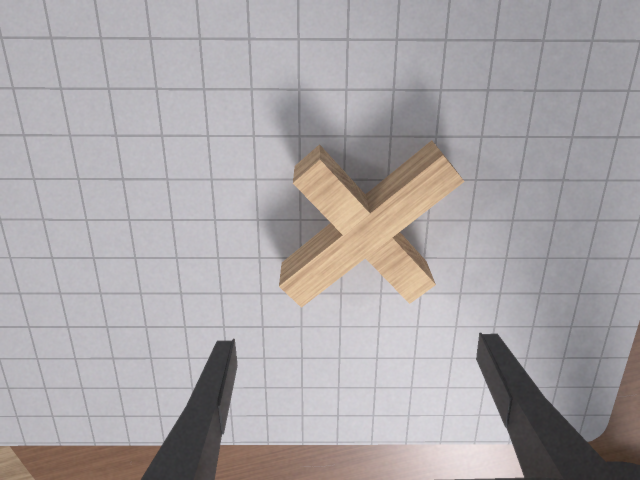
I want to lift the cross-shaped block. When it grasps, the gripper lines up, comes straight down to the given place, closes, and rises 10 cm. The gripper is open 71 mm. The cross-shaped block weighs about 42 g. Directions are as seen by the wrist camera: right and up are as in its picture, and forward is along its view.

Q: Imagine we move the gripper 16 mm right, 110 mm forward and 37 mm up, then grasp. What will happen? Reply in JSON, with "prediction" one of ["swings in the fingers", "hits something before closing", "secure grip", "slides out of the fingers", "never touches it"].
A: {"prediction": "secure grip"}

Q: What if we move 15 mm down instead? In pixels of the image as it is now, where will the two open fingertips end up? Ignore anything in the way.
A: [236, 401] and [477, 395]
